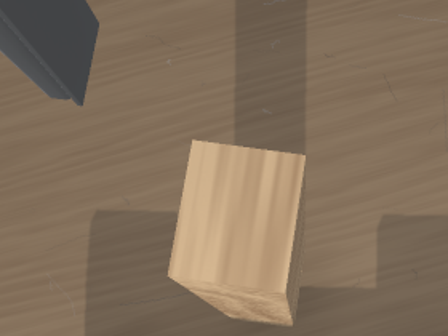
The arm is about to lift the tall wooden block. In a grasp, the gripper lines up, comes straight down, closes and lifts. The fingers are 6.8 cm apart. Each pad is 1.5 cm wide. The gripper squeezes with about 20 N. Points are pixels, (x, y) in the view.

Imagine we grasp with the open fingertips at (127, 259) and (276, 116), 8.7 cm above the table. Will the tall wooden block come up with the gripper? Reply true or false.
false
